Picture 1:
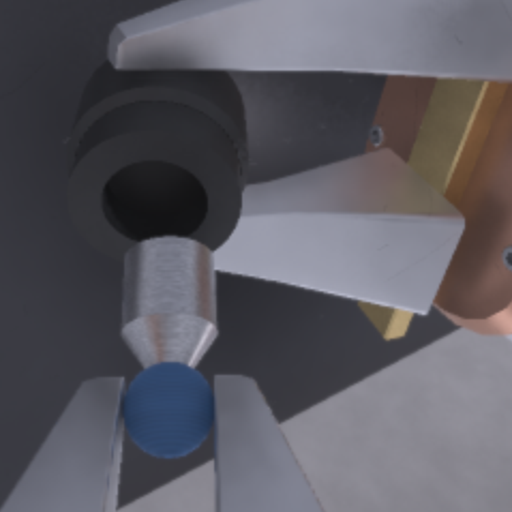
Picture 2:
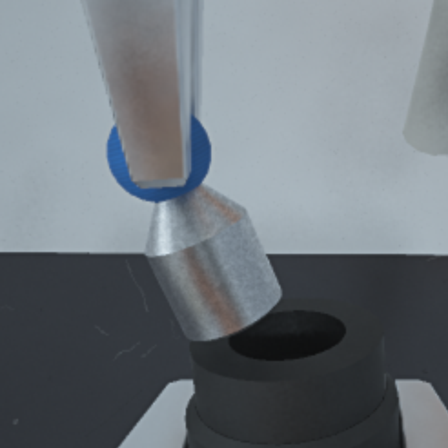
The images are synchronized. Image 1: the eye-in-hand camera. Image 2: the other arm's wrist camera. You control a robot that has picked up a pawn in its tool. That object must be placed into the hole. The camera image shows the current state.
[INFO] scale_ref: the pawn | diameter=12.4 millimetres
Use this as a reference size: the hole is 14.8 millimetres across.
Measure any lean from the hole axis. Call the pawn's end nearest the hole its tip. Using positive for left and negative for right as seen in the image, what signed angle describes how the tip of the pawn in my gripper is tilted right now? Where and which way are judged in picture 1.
3°
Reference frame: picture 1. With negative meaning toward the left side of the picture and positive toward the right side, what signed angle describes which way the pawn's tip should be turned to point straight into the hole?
+3°
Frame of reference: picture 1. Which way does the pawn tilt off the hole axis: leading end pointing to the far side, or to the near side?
near side
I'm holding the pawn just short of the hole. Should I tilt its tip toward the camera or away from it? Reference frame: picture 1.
Away from the camera.
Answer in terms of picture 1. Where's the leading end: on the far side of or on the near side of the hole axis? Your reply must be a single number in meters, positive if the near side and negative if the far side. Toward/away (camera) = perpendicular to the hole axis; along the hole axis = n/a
-0.006
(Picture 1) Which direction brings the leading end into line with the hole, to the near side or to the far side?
near side
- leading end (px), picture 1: (169, 257)
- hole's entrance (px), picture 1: (154, 204)
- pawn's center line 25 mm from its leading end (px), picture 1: (169, 441)
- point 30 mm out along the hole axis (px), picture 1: (138, 382)
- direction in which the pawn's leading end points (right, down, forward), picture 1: [-0.04, -0.80, 0.59]
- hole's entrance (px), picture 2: (287, 333)
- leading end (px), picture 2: (235, 314)
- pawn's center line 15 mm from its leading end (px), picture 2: (183, 202)
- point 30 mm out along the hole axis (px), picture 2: (267, 93)
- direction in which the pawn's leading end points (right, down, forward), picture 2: [0.35, 0.90, 0.27]
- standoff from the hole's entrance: 0.004 m
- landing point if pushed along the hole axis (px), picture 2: (238, 345)
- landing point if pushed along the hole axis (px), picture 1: (170, 237)
